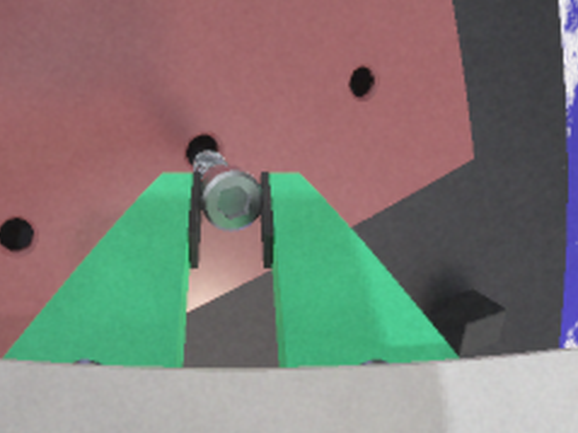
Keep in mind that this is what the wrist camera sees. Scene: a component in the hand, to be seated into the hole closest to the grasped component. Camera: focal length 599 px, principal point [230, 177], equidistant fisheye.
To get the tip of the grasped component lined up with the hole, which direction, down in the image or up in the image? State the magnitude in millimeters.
Up, 1.1 mm
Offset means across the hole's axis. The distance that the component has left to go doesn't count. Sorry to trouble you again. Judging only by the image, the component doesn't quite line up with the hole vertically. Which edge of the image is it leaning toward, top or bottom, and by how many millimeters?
Bottom, 1.1 mm
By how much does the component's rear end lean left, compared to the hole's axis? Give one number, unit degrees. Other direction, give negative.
+13
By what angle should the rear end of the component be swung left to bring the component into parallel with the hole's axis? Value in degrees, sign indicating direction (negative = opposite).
-13
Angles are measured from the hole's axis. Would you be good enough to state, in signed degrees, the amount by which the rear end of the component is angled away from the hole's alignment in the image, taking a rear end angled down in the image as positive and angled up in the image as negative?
-4°
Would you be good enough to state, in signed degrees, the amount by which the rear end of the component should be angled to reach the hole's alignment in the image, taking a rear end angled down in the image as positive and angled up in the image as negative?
+4°
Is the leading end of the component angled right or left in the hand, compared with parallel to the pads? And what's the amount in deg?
Left, 11°
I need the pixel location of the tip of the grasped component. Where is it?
[208, 165]
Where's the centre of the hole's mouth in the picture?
[204, 152]
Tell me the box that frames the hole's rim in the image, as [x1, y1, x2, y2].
[187, 135, 220, 169]
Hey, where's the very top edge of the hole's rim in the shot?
[204, 135]
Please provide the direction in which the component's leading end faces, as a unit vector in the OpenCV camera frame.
[-0.18, -0.24, 0.95]
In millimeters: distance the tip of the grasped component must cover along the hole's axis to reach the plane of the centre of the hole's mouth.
8.1 mm
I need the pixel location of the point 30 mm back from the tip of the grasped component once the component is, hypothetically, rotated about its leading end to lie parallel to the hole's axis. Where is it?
[264, 204]
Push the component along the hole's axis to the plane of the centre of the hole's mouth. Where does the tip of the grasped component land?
[196, 157]
